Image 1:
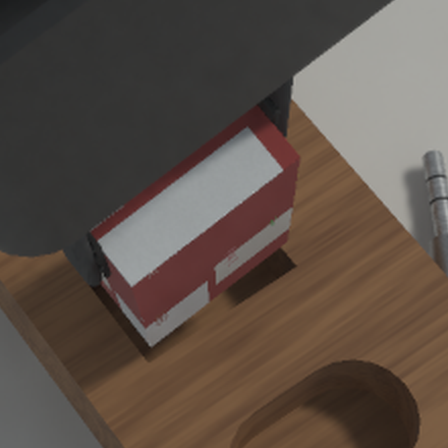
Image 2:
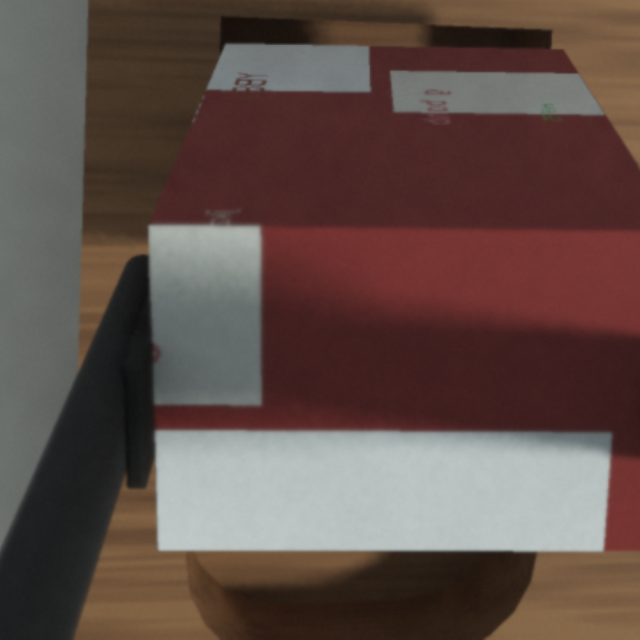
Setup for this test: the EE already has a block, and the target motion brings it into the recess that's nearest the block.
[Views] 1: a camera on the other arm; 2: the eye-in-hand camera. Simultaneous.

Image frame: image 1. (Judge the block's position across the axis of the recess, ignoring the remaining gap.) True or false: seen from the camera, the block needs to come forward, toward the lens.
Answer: False
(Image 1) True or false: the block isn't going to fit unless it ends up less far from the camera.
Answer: False
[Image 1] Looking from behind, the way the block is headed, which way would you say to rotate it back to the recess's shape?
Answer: Clockwise.
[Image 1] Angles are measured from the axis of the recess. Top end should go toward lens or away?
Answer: away
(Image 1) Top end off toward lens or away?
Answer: toward
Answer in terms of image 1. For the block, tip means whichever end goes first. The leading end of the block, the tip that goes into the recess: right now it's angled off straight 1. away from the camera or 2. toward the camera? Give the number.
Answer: 1
